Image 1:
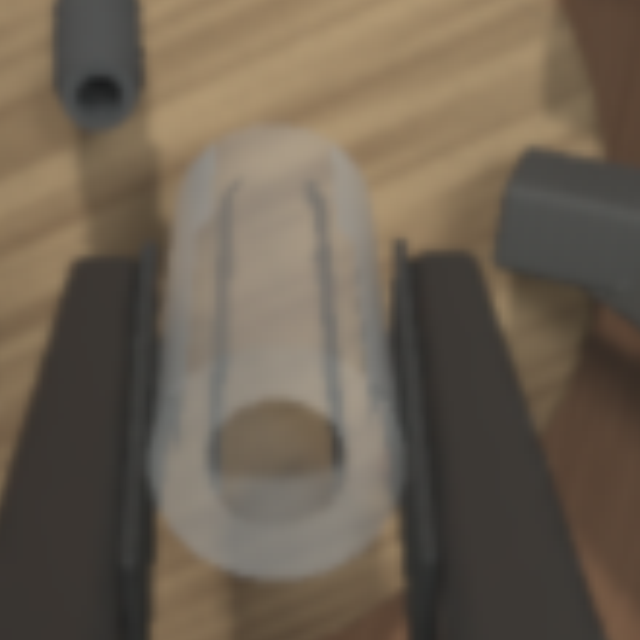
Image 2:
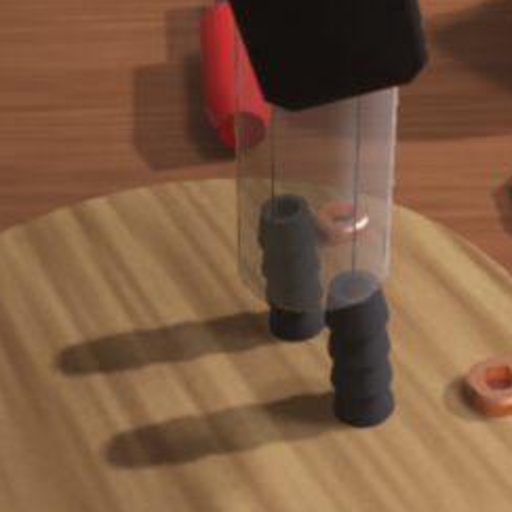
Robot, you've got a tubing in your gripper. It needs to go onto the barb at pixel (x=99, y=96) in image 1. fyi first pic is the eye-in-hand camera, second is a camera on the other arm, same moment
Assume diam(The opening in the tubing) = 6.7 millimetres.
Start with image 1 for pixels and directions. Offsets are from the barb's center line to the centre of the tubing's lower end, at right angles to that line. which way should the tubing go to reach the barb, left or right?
left
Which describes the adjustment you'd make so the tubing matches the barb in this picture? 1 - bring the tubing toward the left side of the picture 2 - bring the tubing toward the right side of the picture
1
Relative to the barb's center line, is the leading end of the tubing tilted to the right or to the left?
right
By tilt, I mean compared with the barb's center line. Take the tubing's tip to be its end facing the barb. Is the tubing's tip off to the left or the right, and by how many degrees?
The right, 4°
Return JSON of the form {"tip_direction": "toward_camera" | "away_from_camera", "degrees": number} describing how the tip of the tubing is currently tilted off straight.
{"tip_direction": "away_from_camera", "degrees": 6}
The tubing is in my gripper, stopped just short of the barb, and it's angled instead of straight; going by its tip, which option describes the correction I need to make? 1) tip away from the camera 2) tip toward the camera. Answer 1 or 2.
2
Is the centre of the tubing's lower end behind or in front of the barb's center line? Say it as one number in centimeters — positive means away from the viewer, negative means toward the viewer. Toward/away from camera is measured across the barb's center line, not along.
0.43
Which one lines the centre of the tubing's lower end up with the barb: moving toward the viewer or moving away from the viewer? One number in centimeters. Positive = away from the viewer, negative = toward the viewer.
-0.43
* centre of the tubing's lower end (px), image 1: (273, 217)
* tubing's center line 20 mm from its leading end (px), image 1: (275, 350)
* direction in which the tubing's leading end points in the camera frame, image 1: [0.01, -0.25, 0.97]
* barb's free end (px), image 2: (354, 286)
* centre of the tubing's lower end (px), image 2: (313, 268)
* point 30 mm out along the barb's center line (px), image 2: (331, 1)
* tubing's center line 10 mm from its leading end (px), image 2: (315, 161)
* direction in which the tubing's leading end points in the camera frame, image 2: [-0.06, 0.88, 0.47]
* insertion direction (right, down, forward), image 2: [0.03, 0.84, 0.55]
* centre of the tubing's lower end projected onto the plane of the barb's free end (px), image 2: (323, 369)
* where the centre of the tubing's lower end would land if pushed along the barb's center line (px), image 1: (259, 141)
